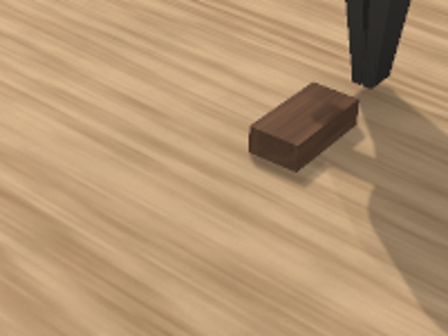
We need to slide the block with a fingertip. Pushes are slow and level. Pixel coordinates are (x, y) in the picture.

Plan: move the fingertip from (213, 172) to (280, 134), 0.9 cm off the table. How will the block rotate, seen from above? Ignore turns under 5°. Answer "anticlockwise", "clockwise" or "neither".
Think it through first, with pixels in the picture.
In the picture, it goes mostly right.
The center of mass is at (305, 125). Projected to the push's height, it's at (305, 120).
The push's line passes through the center of mass.
Pushing right, through the center of mass, slides it with almost no turn.
Answer: neither
